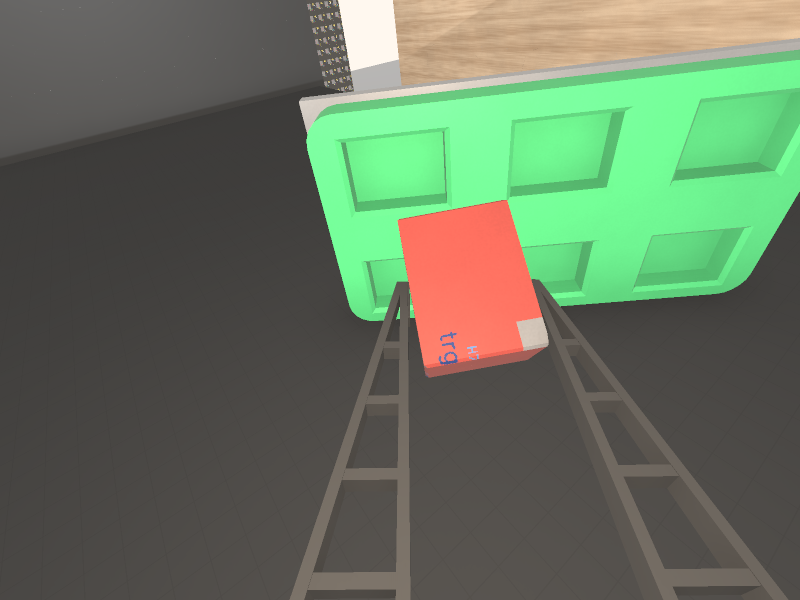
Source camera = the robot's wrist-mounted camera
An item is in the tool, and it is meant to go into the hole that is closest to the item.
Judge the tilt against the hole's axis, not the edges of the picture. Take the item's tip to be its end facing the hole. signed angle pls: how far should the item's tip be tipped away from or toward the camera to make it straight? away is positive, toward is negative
+31°
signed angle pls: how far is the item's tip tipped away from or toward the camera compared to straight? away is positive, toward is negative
-31°
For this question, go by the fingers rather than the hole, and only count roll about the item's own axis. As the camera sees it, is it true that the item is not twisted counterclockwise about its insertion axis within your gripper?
No
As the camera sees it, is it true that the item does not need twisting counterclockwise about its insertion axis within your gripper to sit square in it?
Yes
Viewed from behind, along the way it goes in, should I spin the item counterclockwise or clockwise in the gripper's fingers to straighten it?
clockwise
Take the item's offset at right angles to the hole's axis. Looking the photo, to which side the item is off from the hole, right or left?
Right
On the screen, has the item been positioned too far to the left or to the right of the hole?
It has been positioned too far to the right.
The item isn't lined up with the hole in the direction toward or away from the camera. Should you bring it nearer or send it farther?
Nearer
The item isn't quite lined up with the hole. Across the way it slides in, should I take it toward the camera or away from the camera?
toward
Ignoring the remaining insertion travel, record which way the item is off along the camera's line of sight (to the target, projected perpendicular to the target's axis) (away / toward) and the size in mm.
Away, 6 mm
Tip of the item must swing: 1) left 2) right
2
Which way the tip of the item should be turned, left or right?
It should be turned to the right.
